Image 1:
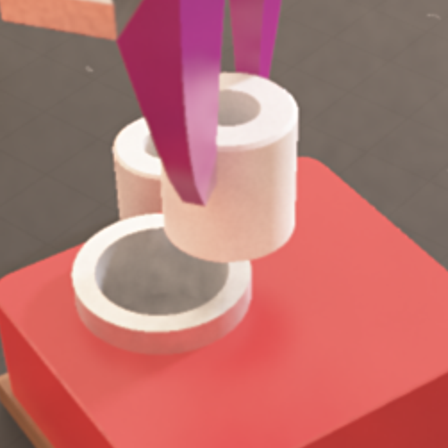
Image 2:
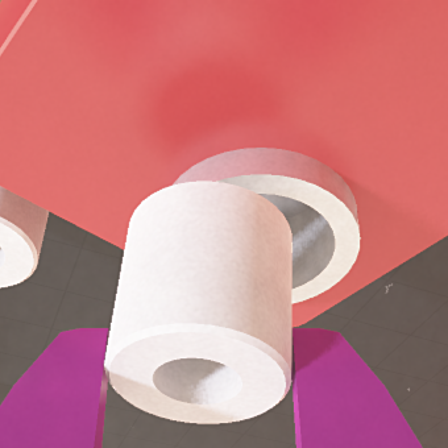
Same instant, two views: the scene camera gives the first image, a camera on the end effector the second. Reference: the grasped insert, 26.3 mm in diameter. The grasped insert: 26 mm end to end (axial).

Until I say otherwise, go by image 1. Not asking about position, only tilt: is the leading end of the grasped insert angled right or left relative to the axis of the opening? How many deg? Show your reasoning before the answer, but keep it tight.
Leading end at (229, 221)
20 mm back along its center line: (227, 136)
If it were straight, that would be at (227, 138)
The difference has a component of 1.0 px right
At about 5.25 px/mm, that's 1.0 / 5.25 = 0.2 mm
Its back end leans asin(0.2 / 20) = 1° that way, so its leading end points left
So: 1° left
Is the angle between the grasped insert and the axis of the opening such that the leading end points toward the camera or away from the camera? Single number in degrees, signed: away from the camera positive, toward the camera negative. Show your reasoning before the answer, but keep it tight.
Leading end at (229, 221)
20 mm back along its center line: (227, 136)
If it were straight, that would be at (227, 138)
The difference has a component of 2.1 px away from the camera
At about 3.13 px/mm, that's 2.1 / 3.13 = 0.7 mm
Its back end leans asin(0.7 / 20) = 2° that way, so its leading end points toward the camera
So: -2
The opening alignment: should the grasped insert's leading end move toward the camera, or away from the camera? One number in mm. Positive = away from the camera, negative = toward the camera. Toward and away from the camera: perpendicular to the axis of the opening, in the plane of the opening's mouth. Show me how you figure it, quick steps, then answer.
Image 1: leading end at (229, 221), opening at (161, 270)
Image 2: leading end at (210, 240), opening at (258, 248)
Let g be the gap along the axis, d the offset away from image 1's camera, and s the offset to the right in image 1
s ≈ 14.0 mm
In image 1 it looks 9.0 mm out along the axis: 0.75 g + 0.66 d - 0.02 s = 9.0
In image 2 it looks -7.8 mm across the axis (right is positive): -0.95 d - 0.3 s = -7.8
Solving: g = 9.0 mm, d = 3.8 mm
So: -3.8
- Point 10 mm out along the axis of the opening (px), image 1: (159, 231)
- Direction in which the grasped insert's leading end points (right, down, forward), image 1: [-0.02, 0.70, 0.71]
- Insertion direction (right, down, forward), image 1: [-0.02, 0.68, 0.73]
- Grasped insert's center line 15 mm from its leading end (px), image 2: (203, 316)
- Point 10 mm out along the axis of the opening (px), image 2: (259, 291)
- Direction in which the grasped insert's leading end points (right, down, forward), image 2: [0.06, -0.81, 0.59]
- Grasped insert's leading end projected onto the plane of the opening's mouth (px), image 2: (212, 200)
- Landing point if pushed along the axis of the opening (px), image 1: (229, 255)
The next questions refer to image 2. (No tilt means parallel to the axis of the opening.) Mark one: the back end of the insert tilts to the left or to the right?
left
